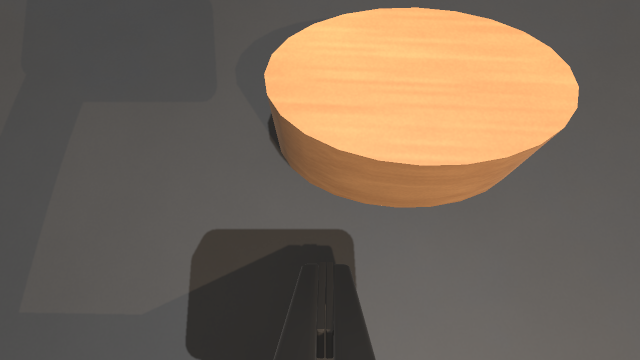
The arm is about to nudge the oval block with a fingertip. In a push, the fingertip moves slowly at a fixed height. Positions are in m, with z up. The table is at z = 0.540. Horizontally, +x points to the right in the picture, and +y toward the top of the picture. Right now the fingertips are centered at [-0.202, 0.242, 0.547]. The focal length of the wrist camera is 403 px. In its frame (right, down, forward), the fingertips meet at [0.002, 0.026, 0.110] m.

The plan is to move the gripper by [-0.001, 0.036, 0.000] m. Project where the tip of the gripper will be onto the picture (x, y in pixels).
[320, 153]

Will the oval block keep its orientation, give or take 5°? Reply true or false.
false
